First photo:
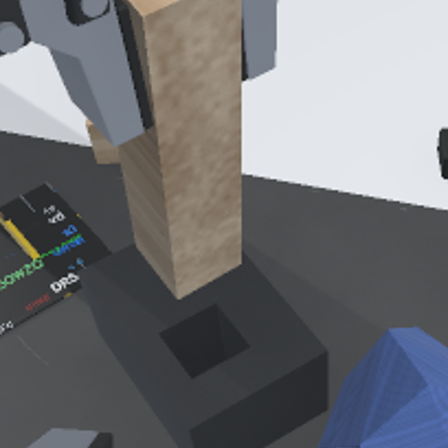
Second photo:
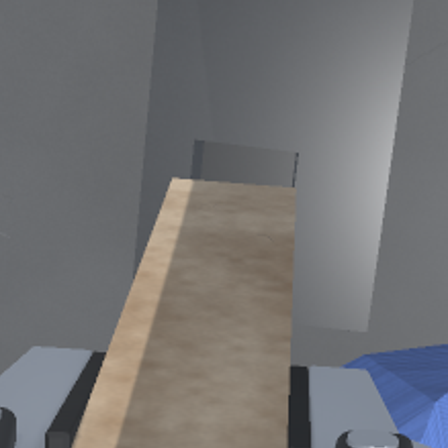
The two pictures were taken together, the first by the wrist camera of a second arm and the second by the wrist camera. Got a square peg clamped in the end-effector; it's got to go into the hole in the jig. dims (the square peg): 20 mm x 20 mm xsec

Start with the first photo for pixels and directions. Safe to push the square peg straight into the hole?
Not yet. Swing the square peg's tail end 4° left and 8° away from the camera, pivoting on its tip. Turn it 3° clockwise, as seen from its tail end. Shift the square peg 0.6 mm left and 0.9 mm away from the camera. Then push it straight in.
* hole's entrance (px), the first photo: x=204, y=340
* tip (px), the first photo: x=188, y=255
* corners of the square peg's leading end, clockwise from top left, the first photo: x=136, y=246, x=199, y=212, x=241, y=263, x=177, y=300
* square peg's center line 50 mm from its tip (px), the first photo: x=176, y=125
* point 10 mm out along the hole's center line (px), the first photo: x=200, y=320
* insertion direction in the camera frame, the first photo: [0.01, 0.53, 0.85]
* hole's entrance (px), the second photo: x=240, y=197
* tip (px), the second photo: x=231, y=241
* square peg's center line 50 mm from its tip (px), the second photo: x=206, y=374
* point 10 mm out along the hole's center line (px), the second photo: x=238, y=205
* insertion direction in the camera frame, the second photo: [-0.04, -0.24, 0.97]
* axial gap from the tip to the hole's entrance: 40.0 mm
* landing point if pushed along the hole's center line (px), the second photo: x=241, y=202
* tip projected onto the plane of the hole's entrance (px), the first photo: x=206, y=342

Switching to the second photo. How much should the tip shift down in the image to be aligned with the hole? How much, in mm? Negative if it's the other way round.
-1.1

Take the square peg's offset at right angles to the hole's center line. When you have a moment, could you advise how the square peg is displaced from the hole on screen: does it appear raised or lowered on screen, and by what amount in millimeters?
Lowered, 1.1 mm
